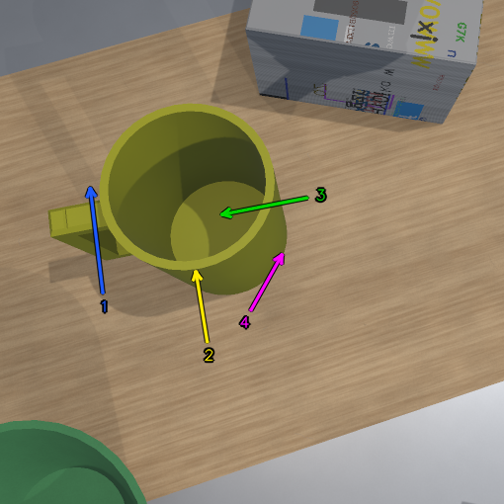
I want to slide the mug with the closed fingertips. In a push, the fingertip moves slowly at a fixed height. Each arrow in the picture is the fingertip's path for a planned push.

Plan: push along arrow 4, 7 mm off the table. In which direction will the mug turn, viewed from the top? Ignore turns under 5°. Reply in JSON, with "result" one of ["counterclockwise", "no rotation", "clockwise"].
{"result": "counterclockwise"}
